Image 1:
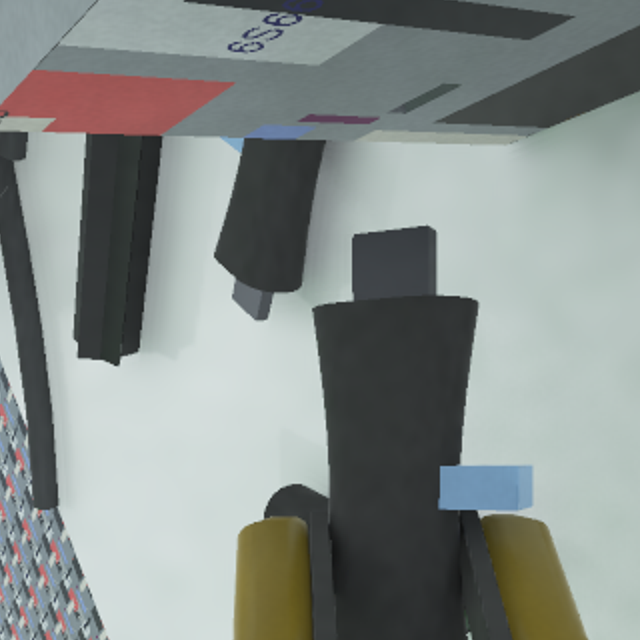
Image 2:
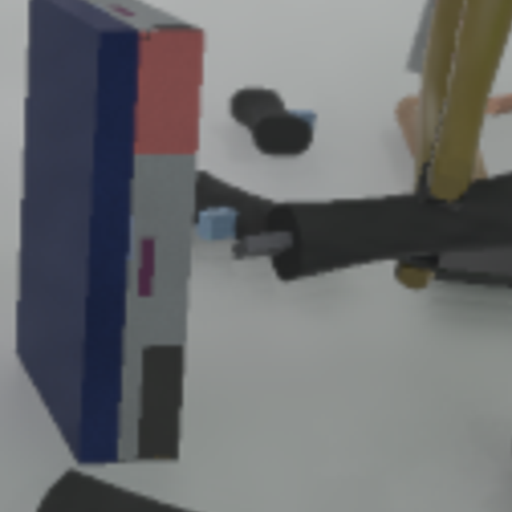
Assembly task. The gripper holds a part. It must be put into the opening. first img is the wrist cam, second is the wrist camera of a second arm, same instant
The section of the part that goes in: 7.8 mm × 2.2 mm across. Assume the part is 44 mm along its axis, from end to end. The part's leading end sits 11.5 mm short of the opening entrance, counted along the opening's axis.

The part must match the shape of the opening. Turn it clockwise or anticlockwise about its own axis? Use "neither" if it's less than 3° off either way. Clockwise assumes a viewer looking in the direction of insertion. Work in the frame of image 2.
anticlockwise
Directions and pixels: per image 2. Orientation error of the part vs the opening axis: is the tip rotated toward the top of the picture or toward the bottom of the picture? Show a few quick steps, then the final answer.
Tip at [239, 248]
30 mm back along its center line: [429, 222]
If it were straight, that would be at [424, 244]
The difference has a component of 21.9 px toward the top of the picture
At about 6.58 px/mm, that's 21.9 / 6.58 = 3.3 mm
Its back end leans asin(3.3 / 30) = 6° that way, so its tip points toward the bottom of the picture
=> down
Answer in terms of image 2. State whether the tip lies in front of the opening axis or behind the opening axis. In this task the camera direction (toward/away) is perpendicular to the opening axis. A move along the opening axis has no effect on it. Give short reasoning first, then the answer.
Image 2: tip at [239, 248], opening at [160, 270]
Image 1: tip at [394, 231], opening at [423, 99]
Let g be the gap along the axis, d the offset away from image 2's camera, and s the offset downward in image 2
s ≈ -2.9 mm
In image 2 it looks 11.9 mm out along the axis: 0.95 g - 0.31 d = 11.9
In image 1 it looks -4.1 mm across the axis (right is positive): 0.89 d + 0.46 s = -4.1
Solving: g = 11.5 mm, d = -3.1 mm
=> in front
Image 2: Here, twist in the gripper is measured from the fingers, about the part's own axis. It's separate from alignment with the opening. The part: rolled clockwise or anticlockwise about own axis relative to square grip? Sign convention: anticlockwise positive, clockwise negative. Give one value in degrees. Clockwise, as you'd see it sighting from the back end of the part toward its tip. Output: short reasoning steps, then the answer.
Across its tip, its midline runs from [237, 241] to [240, 256]
Square in the fingers, that would run from [236, 243] to [241, 254]
So it's rolled about 28° anticlockwise
=> 28
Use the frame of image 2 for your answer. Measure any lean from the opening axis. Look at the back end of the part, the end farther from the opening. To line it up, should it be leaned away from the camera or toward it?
Away
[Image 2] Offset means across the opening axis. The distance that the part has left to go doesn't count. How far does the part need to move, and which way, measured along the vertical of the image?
2.9 mm toward the bottom
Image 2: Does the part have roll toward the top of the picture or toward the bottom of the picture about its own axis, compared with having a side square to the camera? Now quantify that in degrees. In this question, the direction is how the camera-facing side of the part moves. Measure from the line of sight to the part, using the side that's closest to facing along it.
Hard to tell from this view: probably between 21° up and 16° down. A closer look or another angle would help.
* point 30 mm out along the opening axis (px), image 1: [458, 418]
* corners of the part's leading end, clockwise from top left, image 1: [352, 234], [429, 224], [437, 229], [361, 238]
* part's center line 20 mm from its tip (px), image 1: [393, 442]
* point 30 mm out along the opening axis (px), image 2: [346, 265]
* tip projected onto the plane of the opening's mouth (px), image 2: [165, 250]
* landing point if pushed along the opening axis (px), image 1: [379, 104]
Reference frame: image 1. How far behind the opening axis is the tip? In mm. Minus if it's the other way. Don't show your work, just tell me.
-1.0
